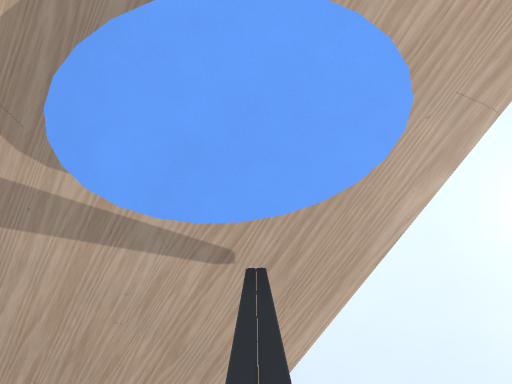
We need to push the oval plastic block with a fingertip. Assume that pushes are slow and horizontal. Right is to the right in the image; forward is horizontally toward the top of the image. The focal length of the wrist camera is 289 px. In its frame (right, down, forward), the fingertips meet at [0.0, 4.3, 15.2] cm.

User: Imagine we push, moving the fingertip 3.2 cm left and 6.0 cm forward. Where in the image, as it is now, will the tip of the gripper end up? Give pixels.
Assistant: [186, 161]

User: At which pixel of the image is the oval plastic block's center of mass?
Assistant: [229, 117]

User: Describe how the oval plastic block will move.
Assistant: It slides, and turns clockwise by about 20° (seen from above).
